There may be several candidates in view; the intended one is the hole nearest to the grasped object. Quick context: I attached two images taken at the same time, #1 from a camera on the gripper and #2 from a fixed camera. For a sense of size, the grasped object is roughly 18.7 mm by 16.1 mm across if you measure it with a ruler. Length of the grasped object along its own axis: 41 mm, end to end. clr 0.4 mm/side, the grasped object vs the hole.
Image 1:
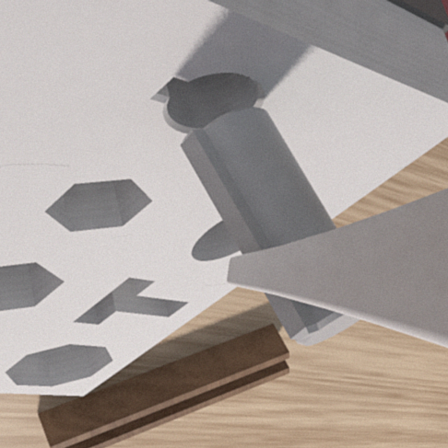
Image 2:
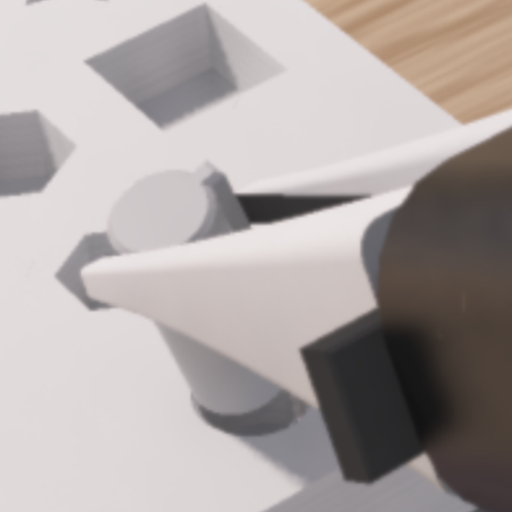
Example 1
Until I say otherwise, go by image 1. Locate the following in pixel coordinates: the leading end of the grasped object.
(226, 130)
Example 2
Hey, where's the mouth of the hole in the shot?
(214, 105)
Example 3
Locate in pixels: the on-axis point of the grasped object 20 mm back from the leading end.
(280, 222)
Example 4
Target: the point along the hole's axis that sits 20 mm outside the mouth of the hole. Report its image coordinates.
(239, 198)
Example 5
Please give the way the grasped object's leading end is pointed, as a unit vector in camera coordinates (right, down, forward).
[-0.50, -0.84, 0.20]
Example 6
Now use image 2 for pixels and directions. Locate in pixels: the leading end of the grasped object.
(241, 371)
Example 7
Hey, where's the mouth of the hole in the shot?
(253, 392)
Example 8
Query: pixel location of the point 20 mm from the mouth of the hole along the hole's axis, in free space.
(241, 293)
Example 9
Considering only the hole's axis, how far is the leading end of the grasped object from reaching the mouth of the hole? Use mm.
5 mm
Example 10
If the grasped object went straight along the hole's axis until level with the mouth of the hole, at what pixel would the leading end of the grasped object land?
(244, 397)
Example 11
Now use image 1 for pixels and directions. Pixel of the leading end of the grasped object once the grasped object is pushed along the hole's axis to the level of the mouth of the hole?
(220, 107)
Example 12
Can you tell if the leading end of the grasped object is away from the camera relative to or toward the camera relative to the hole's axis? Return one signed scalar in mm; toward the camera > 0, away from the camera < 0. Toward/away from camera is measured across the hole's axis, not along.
-1
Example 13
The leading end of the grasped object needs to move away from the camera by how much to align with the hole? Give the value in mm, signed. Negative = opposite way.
-1
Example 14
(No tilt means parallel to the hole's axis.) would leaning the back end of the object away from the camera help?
no
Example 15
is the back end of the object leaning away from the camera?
yes
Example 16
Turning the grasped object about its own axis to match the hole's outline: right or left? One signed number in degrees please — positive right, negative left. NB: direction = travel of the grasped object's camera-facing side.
5
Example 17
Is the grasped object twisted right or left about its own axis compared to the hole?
left
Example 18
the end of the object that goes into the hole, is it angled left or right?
left
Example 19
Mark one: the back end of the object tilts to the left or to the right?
right
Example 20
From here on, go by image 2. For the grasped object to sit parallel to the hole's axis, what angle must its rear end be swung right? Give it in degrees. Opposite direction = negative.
12
